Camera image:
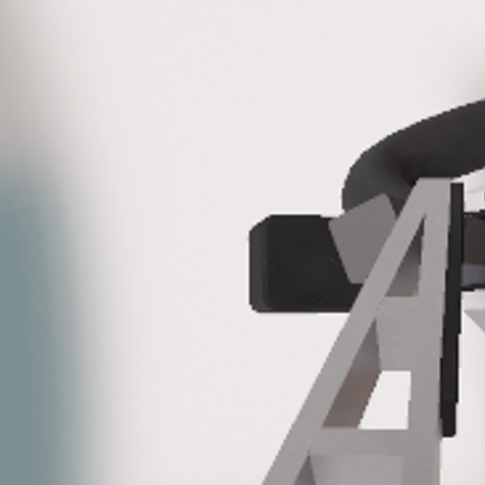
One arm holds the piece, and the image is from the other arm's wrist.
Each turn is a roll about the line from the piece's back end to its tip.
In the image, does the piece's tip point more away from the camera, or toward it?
Toward
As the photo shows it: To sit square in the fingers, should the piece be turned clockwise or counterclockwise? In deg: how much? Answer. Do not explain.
19° clockwise
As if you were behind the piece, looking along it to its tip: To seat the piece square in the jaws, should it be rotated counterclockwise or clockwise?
Counterclockwise
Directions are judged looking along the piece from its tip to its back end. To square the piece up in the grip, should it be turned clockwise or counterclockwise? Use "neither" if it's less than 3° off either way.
Clockwise
